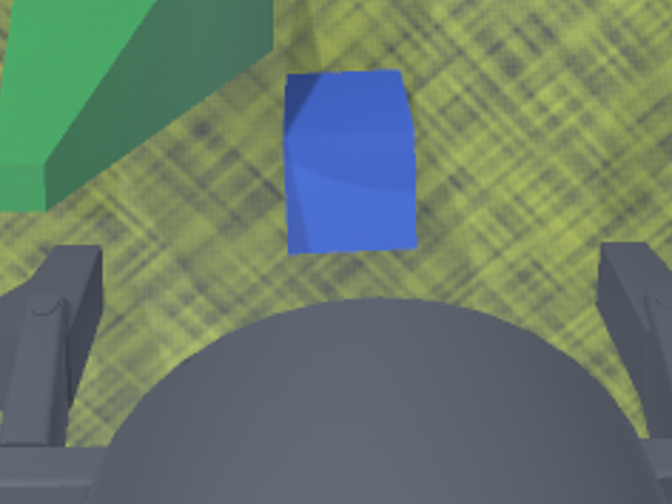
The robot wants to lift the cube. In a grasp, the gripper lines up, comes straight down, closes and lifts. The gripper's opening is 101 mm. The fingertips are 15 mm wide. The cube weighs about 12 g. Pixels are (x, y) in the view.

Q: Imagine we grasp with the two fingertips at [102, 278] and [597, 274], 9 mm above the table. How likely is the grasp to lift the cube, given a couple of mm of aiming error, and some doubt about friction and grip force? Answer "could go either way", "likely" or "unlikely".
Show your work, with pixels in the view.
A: Way in: clear.
Between the pads: nothing. They close 9 mm to the side of it.
Answer: unlikely
